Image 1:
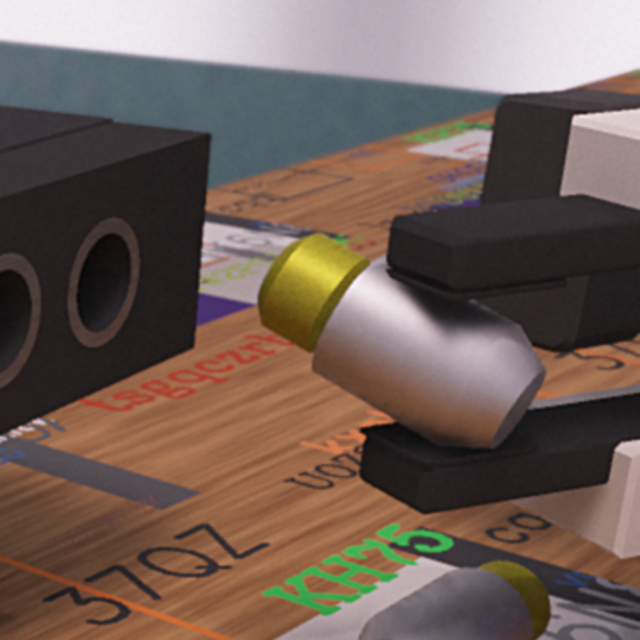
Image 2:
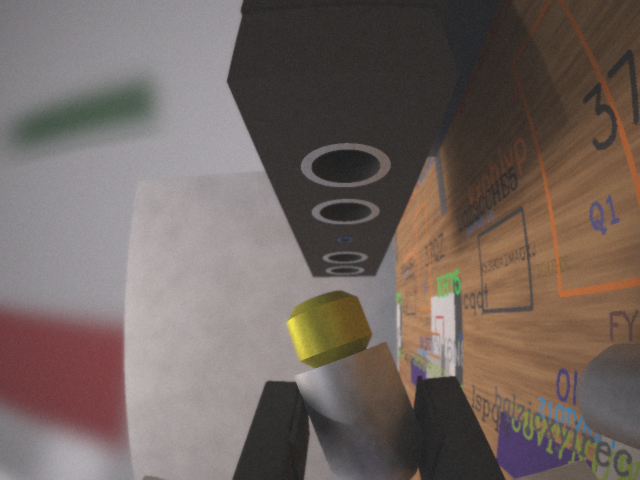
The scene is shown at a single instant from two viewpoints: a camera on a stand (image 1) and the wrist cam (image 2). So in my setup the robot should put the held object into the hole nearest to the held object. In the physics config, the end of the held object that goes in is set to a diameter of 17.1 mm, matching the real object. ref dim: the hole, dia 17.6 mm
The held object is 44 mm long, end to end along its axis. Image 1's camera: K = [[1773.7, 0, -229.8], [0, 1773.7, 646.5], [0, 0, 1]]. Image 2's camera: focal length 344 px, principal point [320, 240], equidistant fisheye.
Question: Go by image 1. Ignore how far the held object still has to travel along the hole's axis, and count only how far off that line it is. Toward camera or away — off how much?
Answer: 2 mm toward the camera.
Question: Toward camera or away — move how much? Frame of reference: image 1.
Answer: 2 mm away from the camera.
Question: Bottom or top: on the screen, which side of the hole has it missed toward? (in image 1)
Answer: top
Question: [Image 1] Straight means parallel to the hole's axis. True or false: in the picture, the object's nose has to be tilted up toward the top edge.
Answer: False
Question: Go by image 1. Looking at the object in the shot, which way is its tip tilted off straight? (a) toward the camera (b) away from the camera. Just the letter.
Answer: a
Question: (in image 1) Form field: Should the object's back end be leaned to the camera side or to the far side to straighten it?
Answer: The back end should be leaned 8.1° to the camera side.
